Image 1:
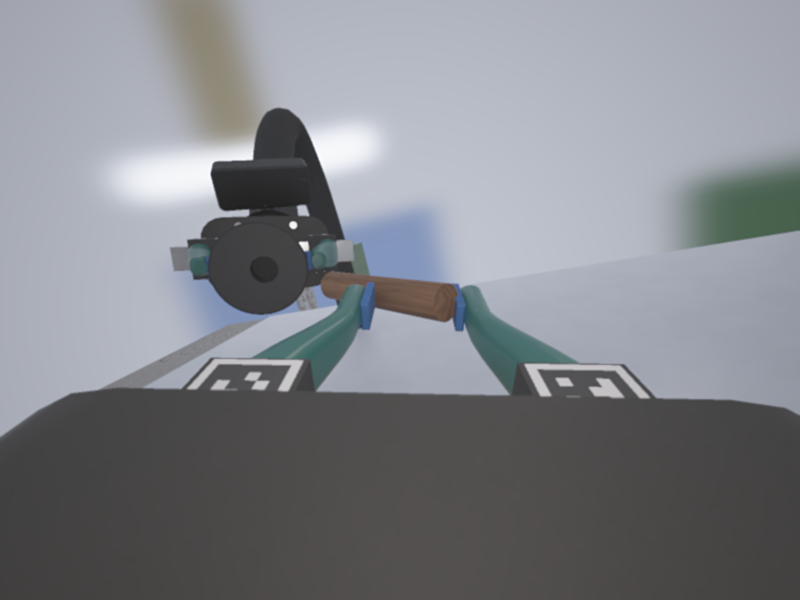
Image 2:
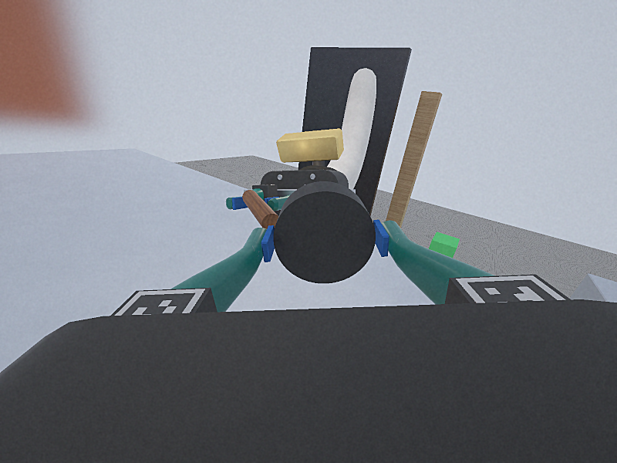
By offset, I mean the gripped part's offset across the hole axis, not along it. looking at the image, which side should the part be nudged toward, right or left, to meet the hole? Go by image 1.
left
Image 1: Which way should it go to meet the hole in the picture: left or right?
Left
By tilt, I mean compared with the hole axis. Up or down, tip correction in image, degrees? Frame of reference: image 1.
Up 2°
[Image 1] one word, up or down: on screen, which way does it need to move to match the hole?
up
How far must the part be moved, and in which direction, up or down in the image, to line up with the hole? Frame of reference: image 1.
5 mm up
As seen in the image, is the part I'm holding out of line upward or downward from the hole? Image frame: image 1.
downward
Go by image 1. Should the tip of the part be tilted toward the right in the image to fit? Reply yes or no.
yes
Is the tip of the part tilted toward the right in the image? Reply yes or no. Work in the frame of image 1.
no
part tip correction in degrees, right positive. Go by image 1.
24
